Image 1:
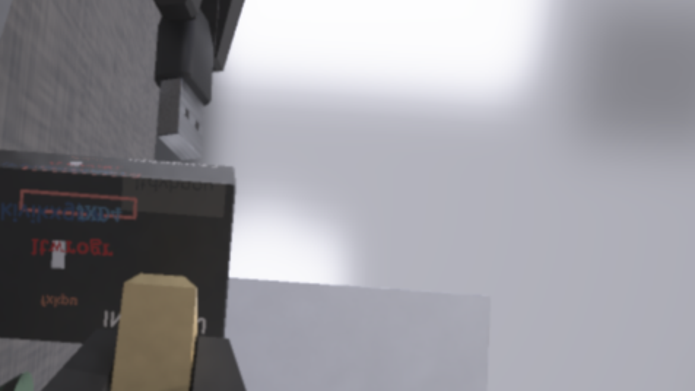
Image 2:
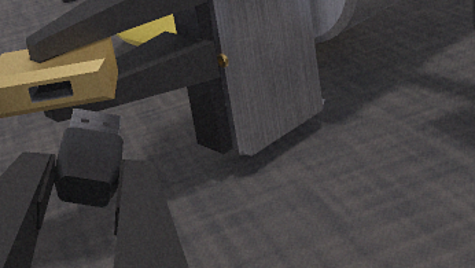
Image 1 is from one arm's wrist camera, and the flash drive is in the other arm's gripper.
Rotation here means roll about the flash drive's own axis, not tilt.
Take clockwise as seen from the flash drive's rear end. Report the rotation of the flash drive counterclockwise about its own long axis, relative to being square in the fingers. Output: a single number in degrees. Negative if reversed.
-5.9

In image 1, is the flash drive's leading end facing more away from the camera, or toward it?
Toward

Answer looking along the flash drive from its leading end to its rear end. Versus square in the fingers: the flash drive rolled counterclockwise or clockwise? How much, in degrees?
Counterclockwise, 5.9°

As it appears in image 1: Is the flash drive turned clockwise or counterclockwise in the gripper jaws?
Counterclockwise
